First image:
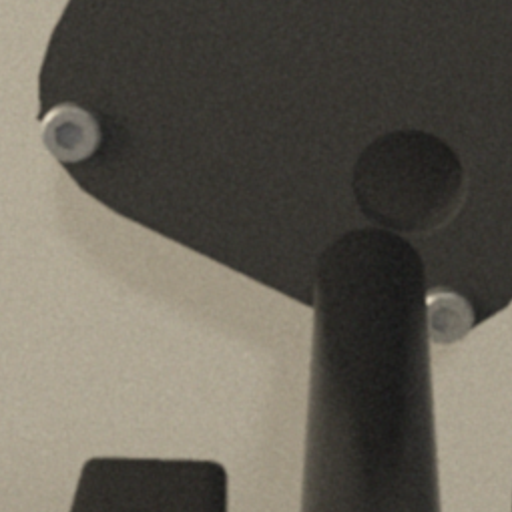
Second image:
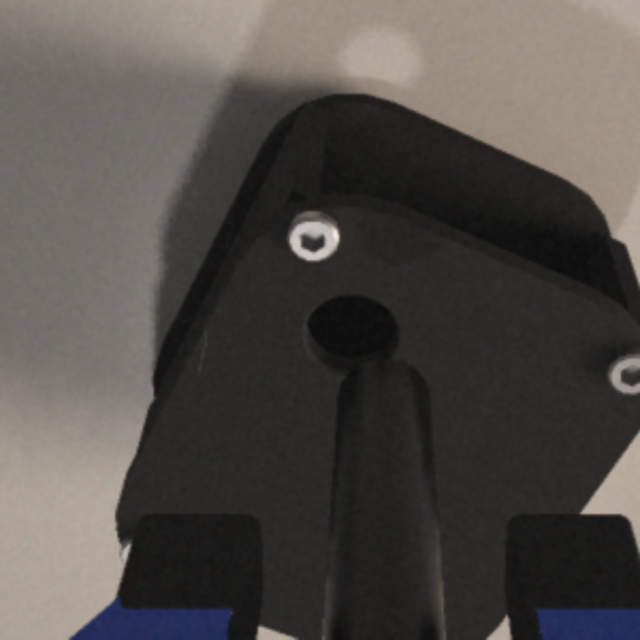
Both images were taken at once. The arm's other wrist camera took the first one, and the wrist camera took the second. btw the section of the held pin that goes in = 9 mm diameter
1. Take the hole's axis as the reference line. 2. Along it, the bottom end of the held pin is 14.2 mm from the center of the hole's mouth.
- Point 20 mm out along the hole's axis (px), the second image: (346, 458)
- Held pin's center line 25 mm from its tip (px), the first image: (370, 473)
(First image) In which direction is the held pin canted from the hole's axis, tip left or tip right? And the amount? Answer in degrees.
Right, 0.4°
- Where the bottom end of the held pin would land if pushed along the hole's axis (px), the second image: (384, 316)
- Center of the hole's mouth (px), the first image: (410, 183)
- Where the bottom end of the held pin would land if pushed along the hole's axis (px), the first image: (369, 207)
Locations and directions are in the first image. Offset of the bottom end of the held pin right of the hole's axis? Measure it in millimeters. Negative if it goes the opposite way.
-3.7
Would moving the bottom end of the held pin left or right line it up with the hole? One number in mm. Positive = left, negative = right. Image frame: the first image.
-3.7
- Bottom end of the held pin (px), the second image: (384, 398)
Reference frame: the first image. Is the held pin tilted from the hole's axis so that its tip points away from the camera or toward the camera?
Toward
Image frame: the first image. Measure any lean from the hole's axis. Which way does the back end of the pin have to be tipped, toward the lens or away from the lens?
Toward the lens
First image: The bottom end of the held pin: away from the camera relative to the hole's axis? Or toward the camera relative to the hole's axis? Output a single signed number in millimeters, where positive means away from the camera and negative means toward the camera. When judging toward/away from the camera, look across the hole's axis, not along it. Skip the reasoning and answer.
2.1
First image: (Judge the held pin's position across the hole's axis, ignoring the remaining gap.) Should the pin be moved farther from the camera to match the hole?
No
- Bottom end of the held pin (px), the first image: (370, 276)
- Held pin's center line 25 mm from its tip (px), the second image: (384, 575)
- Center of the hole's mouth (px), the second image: (351, 335)
